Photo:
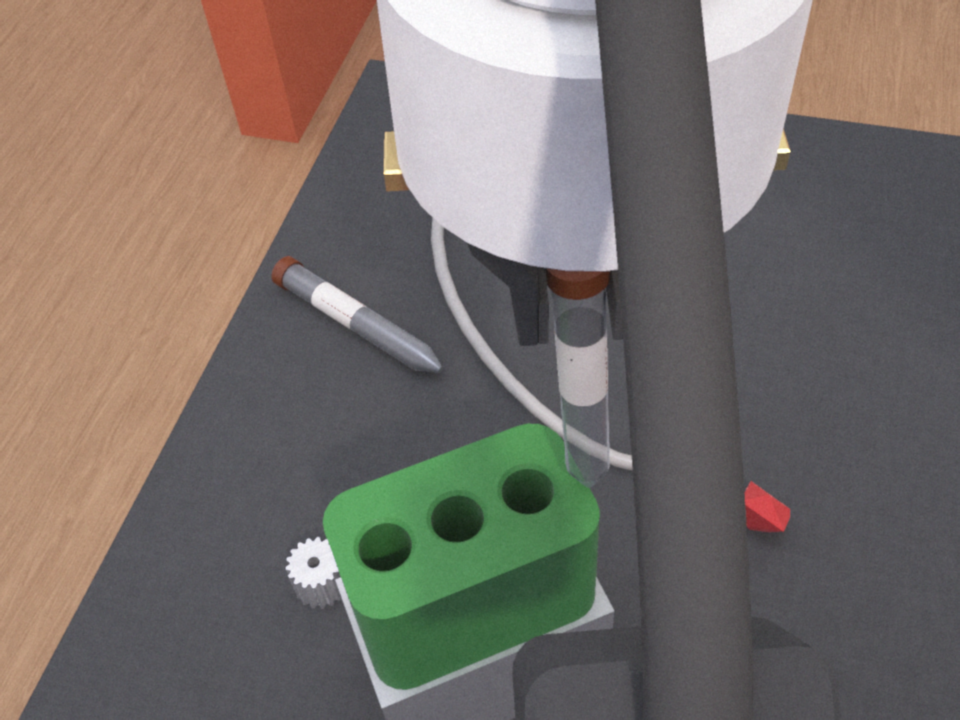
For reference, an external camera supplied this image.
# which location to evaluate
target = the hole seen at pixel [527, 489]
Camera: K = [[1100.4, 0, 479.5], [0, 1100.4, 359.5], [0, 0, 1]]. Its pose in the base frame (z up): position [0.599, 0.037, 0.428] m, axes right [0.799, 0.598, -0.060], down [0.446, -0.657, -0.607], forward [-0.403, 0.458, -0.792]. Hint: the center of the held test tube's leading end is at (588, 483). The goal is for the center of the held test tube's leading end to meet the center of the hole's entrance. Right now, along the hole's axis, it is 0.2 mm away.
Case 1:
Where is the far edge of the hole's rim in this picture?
(527, 466)
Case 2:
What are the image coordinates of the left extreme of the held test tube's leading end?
(583, 483)
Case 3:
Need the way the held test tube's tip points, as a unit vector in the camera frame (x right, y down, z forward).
[0.11, 0.60, 0.79]
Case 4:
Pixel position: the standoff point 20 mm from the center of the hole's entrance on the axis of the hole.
(526, 455)
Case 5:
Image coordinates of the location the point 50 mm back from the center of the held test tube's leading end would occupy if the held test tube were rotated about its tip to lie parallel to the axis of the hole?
(591, 392)
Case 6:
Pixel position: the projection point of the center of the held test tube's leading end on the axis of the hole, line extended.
(527, 488)
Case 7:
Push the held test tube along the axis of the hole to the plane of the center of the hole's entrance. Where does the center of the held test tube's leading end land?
(588, 483)
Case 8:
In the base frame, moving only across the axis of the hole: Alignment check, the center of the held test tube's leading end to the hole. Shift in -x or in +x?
-x
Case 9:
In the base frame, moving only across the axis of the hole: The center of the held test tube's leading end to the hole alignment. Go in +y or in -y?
-y
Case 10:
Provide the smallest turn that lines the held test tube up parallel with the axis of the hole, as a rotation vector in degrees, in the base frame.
[-2, 2, 0]
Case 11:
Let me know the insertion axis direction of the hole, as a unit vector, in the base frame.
[0.00, 0.00, -1.00]
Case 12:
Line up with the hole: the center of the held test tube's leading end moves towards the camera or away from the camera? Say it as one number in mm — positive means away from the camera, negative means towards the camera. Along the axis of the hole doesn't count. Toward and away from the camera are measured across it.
-2
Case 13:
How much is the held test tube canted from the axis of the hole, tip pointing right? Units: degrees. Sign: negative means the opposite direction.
+3
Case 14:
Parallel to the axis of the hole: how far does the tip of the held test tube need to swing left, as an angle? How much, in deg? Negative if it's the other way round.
+3
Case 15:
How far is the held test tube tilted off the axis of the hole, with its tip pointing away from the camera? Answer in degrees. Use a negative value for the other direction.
0
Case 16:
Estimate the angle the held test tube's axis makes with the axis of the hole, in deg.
3°
